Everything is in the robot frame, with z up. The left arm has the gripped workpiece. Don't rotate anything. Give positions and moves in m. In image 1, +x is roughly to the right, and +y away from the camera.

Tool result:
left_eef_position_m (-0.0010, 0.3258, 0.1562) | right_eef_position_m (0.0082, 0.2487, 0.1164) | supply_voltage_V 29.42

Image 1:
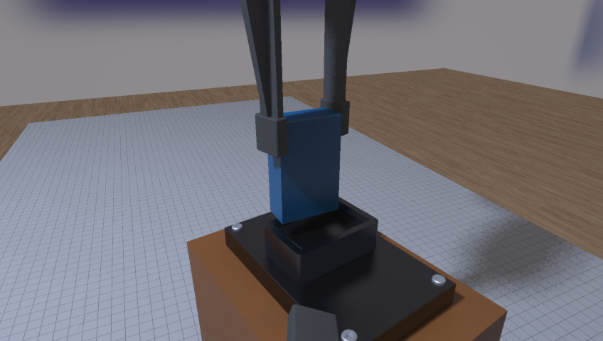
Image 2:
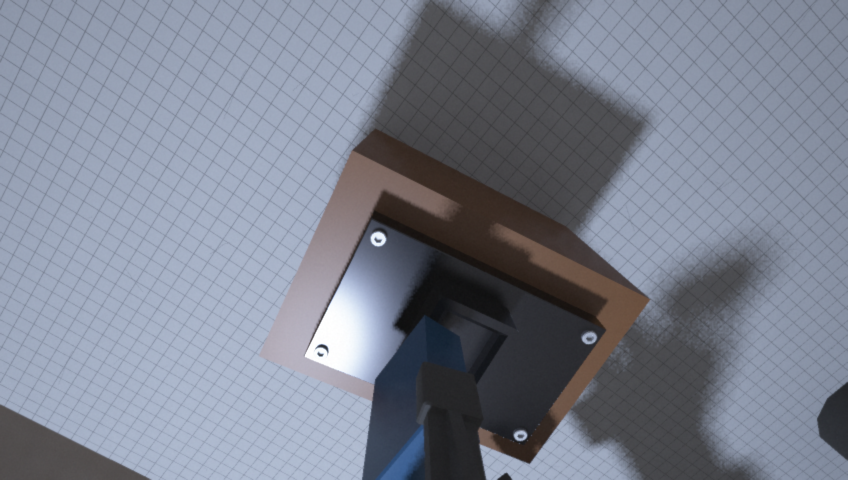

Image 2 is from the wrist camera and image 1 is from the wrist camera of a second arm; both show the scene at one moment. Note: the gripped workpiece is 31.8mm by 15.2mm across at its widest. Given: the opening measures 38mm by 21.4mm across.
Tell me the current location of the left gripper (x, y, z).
(-0.0010, 0.3258, 0.1562)
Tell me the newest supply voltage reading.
29.42 V
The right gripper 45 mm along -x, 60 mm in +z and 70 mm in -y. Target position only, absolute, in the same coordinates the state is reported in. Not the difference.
(-0.0368, 0.1787, 0.1764)
